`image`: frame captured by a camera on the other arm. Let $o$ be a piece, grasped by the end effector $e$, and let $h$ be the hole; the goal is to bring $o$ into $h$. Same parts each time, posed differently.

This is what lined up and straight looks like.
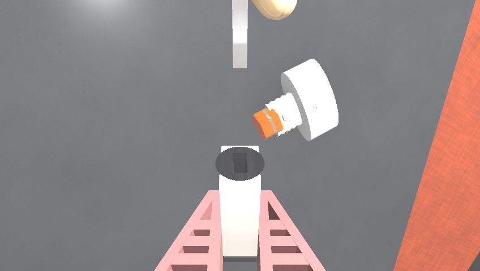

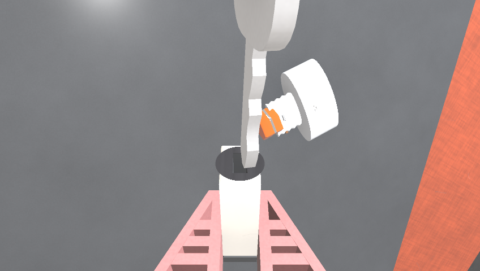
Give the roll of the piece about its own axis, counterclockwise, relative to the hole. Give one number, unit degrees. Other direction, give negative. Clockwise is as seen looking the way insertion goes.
13.5
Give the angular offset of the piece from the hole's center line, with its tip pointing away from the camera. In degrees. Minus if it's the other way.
-6.9
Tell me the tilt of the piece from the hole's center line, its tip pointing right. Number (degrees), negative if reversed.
-2.1
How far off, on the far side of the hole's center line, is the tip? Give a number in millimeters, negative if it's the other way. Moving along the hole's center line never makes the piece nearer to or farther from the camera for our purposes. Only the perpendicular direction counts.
-4
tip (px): [248, 165]
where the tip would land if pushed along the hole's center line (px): [248, 172]

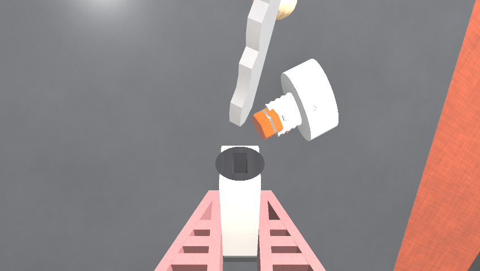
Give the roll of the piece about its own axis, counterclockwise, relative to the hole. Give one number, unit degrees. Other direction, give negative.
-29.2
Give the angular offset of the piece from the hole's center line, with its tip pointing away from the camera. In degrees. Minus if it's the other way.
1.1
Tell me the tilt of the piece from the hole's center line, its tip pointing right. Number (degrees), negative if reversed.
-11.1
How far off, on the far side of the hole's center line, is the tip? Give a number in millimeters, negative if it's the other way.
-2
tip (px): [237, 121]
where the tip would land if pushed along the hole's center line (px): [237, 169]

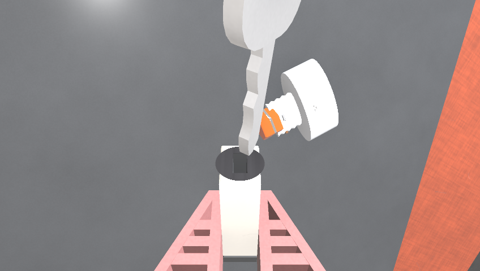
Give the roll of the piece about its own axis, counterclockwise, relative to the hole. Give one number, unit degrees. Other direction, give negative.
-30.3
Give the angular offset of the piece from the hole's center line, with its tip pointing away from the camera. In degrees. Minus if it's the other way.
-2.4
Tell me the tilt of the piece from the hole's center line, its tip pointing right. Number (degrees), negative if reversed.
-6.0
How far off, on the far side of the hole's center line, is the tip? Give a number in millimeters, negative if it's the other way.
3
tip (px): [246, 151]
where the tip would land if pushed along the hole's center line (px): [246, 154]

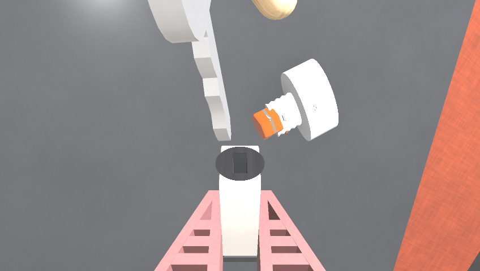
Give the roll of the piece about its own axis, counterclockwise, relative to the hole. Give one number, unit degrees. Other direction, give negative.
-2.6
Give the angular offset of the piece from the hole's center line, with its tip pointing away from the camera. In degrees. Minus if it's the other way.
10.0
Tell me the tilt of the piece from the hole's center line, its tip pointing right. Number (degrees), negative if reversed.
6.6
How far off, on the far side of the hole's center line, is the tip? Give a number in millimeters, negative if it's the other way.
-4
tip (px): [224, 137]
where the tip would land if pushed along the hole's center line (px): [226, 174]
